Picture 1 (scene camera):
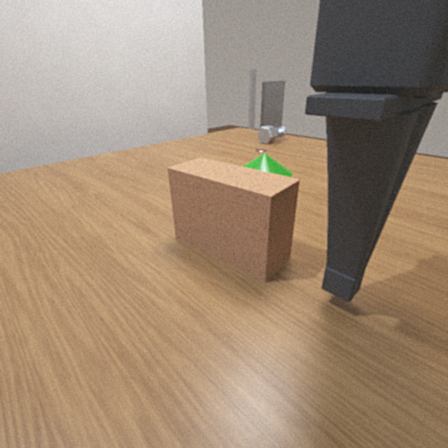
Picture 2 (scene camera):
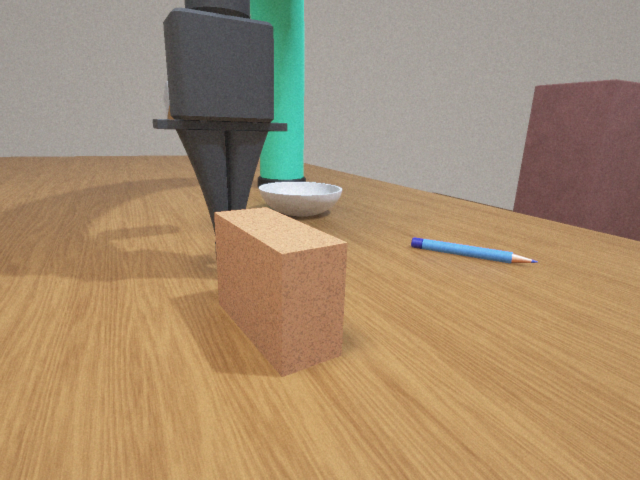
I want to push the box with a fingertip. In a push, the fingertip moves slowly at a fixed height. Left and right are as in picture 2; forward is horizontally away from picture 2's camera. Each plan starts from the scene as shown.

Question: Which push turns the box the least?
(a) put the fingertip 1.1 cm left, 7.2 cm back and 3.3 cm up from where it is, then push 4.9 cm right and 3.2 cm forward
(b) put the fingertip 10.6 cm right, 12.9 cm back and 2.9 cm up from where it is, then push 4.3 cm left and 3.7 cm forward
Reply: (b)
